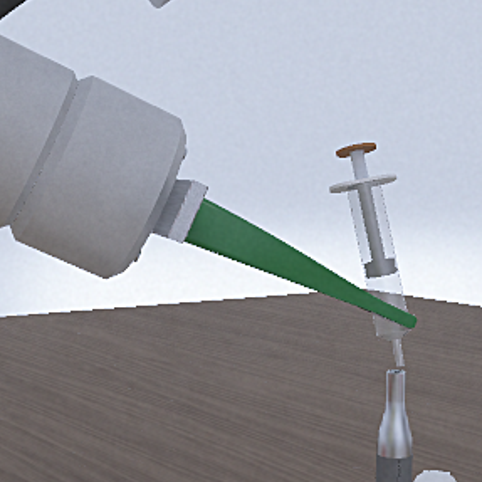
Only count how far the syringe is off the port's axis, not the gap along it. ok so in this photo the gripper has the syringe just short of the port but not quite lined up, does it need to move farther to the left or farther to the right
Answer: farther to the left
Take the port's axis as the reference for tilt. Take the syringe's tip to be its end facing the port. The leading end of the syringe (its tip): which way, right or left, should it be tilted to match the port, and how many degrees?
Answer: Left, 13°
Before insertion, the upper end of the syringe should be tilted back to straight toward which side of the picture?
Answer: Right
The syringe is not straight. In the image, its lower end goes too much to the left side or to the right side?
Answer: right
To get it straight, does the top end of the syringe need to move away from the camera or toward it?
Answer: Toward
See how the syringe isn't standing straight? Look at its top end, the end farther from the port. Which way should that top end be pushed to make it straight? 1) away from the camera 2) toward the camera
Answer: 2
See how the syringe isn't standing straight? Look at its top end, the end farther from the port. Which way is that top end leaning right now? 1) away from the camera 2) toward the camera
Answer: 1
